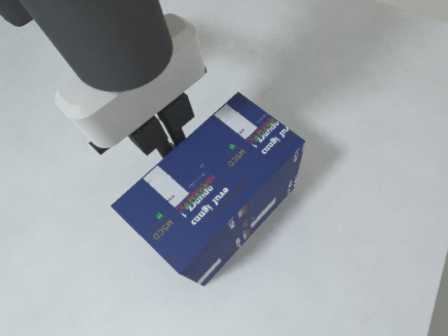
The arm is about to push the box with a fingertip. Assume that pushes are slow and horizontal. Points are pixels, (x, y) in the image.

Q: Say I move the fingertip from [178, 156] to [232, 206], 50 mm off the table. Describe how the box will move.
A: It slides along with almost no turn.
